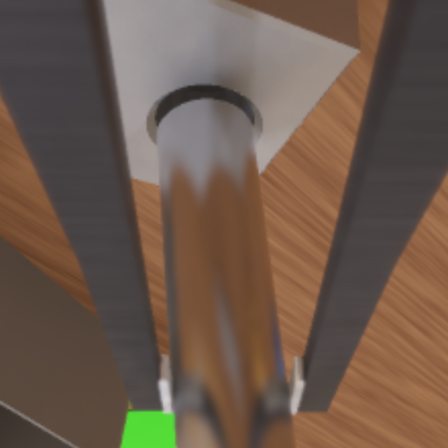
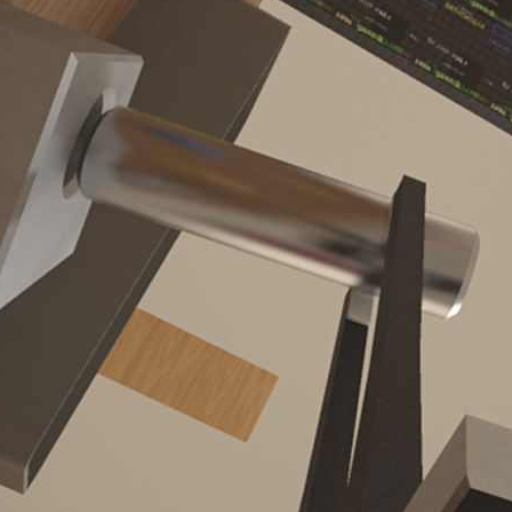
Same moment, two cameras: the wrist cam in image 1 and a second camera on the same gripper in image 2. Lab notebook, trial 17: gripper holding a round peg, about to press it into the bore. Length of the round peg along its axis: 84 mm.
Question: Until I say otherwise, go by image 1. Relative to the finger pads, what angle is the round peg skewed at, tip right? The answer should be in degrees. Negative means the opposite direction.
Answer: -5

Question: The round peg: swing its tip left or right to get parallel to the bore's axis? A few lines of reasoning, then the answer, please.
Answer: Tip at [204, 131]
50 mm back along its center line: [223, 325]
If it were straight, that would be at [201, 337]
The difference has a component of 22.0 px right
At about 5.14 px/mm, that's 22.0 / 5.14 = 4.3 mm
Its rear end leans asin(4.3 / 50) = 5° that way, so its tip points left
So: right

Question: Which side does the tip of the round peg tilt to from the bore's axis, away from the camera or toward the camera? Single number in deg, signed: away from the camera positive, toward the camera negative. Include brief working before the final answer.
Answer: If it were straight, the round peg would be seen about 50° from end-on
It's seen about 45° from end-on
Its rear end leans 50 - 45 = 5° toward the camera, so its tip points away from the camera
So: 5

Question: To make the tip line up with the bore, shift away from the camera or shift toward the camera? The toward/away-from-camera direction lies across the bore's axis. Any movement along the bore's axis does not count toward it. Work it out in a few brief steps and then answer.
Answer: Image 1: tip at [204, 131], bore at [204, 127]
Image 2: tip at [97, 149], bore at [90, 142]
Let g be the gap along the axis, d the offset away from image 1's camera, and s the offset to the right in image 1
s ≈ -0.1 mm
In image 1 it looks 0.9 mm out along the axis: 0.77 g + 0.64 d = 0.9
In image 2 it looks 1.9 mm out along the axis: 0.98 g + 0.17 d - 0.11 s = 1.9
Solving: g = 2.1 mm, d = -1.2 mm
So: away
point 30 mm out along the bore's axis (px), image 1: [203, 243]
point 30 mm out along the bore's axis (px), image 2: [223, 191]
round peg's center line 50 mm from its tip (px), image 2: [318, 224]
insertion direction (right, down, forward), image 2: [-0.92, -0.36, -0.17]
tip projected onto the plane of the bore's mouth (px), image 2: [87, 145]
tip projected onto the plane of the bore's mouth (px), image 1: [204, 123]

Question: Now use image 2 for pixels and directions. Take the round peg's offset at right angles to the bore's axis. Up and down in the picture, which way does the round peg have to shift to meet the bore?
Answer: Up

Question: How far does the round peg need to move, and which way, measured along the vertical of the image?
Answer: 0.8 mm toward the top
